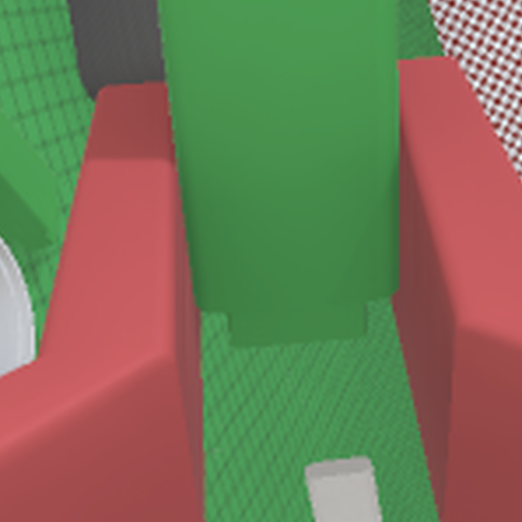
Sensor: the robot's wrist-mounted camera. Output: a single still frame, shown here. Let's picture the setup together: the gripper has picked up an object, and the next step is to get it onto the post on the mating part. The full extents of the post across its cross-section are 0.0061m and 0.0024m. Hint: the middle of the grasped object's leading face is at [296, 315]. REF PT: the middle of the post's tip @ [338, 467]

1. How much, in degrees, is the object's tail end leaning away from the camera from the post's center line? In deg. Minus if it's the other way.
-13

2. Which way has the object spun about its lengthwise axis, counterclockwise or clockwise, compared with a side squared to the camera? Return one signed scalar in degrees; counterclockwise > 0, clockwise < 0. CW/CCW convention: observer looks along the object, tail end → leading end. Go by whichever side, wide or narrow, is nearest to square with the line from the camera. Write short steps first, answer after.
Across its leading end, its midline runs from [229, 320] to [362, 309]
Square to the camera, that would run from [229, 319] to [363, 310]
So it's rolled about 2° counterclockwise
So: 2

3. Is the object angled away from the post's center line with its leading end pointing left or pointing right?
Left

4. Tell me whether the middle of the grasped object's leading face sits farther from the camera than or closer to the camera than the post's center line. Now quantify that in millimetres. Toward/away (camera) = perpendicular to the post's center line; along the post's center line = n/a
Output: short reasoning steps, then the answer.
Leading end at [296, 315], post at [338, 467]
Gap along the axis ≈ 16.5 mm
Pushed straight on, it lands at [326, 464]
Its miss has a component of 4.8 px farther from the camera
Scale that way ≈ 6.39 px/mm
Offset = 4.8 / 6.39 = 0.8 mm
So: 0.8 mm farther

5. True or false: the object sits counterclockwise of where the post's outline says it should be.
True.

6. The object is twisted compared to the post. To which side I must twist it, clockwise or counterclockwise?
Clockwise

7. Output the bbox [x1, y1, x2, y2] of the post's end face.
[305, 456, 371, 477]

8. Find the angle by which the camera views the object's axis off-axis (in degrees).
47

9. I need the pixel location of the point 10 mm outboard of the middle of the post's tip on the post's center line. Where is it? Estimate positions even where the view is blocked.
[320, 379]

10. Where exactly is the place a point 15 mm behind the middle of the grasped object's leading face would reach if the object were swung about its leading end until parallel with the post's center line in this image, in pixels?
[264, 157]
